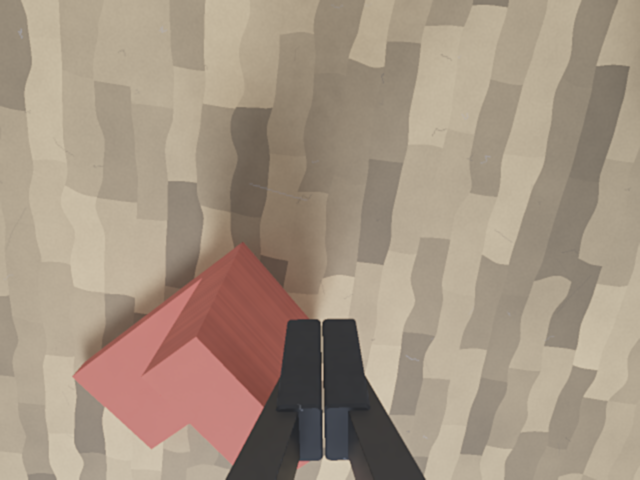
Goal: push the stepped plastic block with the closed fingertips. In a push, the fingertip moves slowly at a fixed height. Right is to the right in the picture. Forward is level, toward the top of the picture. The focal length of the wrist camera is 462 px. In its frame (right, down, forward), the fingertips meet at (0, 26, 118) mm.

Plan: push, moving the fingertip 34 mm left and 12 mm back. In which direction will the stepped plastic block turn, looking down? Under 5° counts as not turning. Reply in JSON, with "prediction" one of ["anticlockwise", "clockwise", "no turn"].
{"prediction": "anticlockwise"}

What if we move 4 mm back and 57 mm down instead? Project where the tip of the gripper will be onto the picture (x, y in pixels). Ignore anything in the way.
(320, 271)

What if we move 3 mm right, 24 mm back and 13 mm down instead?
(329, 389)

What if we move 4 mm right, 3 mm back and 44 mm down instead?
(333, 283)
